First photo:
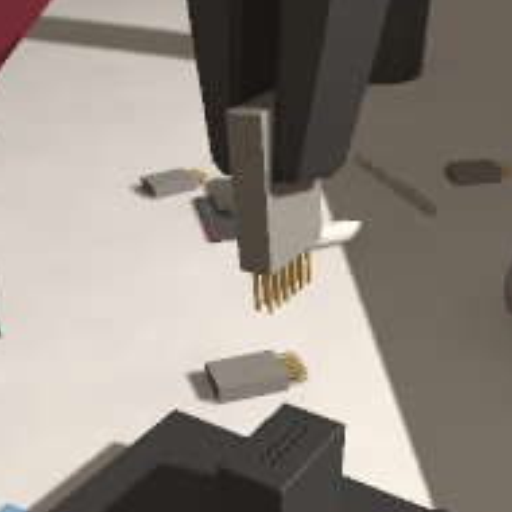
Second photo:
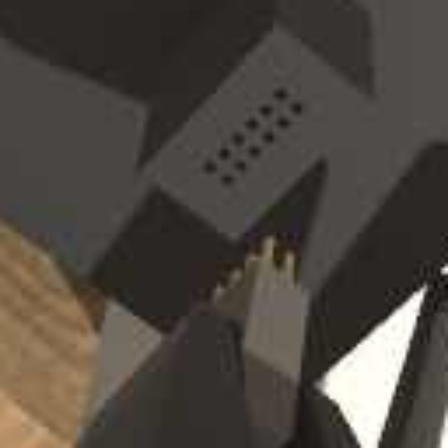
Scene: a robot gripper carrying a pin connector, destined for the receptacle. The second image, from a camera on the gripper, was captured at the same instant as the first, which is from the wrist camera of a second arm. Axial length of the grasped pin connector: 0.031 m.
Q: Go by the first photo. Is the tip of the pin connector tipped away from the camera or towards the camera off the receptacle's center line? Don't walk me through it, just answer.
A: Towards
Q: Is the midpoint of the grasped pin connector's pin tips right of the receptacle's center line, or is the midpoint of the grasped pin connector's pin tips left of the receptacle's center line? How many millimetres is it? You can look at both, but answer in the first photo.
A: 0.1 mm left
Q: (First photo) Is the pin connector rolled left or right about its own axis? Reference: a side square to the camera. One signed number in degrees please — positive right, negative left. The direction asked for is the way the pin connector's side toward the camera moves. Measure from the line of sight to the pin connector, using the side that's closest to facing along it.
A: -32.9
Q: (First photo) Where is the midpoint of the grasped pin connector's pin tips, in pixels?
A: (284, 296)
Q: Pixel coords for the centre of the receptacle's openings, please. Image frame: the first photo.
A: (283, 443)
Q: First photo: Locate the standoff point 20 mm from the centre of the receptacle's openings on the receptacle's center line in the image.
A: (284, 358)
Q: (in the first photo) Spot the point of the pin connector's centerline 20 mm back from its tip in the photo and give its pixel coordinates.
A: (277, 175)
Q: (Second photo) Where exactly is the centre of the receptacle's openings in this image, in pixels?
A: (252, 138)
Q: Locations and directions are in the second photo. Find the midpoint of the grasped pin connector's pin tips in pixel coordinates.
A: (237, 289)
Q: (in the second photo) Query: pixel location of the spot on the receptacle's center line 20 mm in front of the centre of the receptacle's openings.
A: (244, 224)
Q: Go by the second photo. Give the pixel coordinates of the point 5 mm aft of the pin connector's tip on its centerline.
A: (232, 315)
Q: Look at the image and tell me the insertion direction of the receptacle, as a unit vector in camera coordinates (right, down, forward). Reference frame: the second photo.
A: [0.08, -0.55, 0.83]
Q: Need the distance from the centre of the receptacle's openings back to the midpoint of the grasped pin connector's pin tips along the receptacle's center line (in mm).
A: 32.6
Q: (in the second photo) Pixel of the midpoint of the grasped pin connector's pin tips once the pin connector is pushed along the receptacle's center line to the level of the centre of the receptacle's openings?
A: (252, 139)
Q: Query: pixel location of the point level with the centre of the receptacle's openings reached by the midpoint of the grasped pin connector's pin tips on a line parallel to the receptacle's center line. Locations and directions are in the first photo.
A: (282, 443)
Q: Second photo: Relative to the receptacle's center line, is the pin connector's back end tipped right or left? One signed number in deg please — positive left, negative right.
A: 3.2
